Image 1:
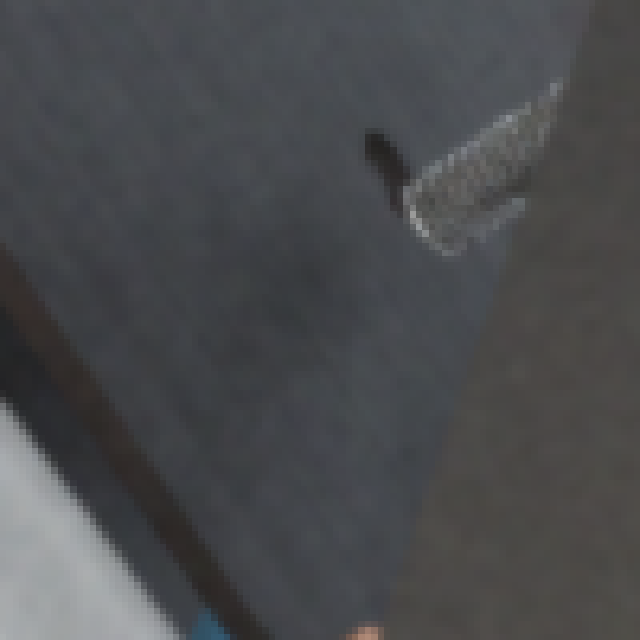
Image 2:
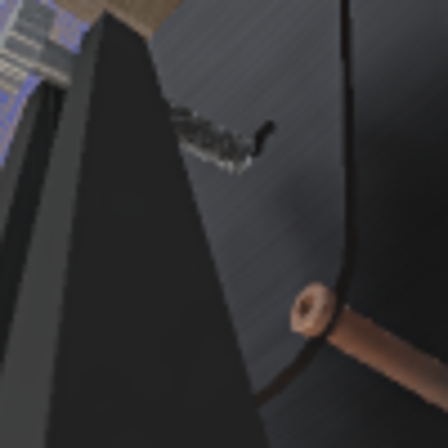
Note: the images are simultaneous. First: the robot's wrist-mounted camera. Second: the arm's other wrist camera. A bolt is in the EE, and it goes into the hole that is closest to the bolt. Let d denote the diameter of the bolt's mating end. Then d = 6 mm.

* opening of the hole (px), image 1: [390, 174]
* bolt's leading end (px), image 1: [429, 222]
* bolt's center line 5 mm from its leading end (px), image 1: [486, 182]
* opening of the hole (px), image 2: [262, 139]
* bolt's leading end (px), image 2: [245, 158]
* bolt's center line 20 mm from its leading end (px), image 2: [132, 102]
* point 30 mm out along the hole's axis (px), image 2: [110, 45]
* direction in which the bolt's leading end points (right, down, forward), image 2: [0.88, 0.45, 0.13]
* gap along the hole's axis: 4.1 mm
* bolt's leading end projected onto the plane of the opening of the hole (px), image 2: [266, 171]
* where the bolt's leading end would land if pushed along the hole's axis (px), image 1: [377, 247]

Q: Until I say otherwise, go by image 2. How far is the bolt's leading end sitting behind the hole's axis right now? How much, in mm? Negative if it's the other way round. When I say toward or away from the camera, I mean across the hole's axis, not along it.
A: -8.2

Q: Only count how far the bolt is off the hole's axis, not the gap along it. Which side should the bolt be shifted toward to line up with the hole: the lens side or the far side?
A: the far side

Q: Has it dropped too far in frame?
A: Yes

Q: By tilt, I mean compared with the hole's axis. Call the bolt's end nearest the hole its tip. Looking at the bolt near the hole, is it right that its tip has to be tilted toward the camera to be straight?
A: No
